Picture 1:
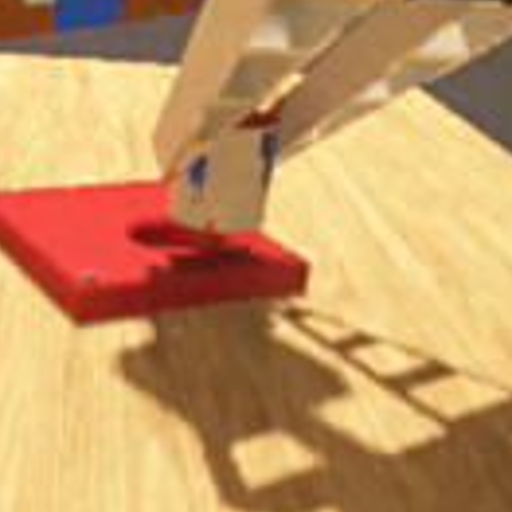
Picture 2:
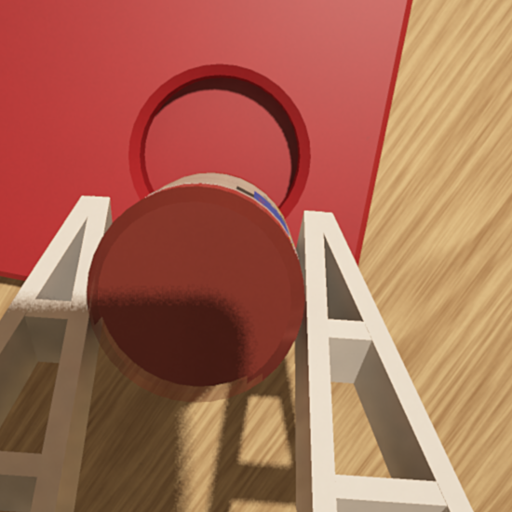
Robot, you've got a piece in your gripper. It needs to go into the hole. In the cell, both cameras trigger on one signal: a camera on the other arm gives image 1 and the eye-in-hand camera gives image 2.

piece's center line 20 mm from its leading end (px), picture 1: [221, 173]
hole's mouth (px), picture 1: [178, 234]
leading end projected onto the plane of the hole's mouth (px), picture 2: [213, 246]
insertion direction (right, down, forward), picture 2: [0.06, -0.09, 0.99]
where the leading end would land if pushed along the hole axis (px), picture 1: [211, 252]
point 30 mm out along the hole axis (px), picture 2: [210, 161]
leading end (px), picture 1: [213, 236]
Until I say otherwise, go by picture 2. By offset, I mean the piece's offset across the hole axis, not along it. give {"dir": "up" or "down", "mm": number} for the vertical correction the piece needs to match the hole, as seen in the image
{"dir": "up", "mm": 18.1}
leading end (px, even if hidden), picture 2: [212, 249]
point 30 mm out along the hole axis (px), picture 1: [187, 142]
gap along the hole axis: 5.2 mm
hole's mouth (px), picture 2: [218, 156]
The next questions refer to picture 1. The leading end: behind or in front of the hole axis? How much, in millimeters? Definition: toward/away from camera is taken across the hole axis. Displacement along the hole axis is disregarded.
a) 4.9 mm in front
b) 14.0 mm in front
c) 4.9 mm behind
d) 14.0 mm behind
b
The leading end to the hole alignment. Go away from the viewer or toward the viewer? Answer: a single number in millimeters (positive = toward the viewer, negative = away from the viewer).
-14.0
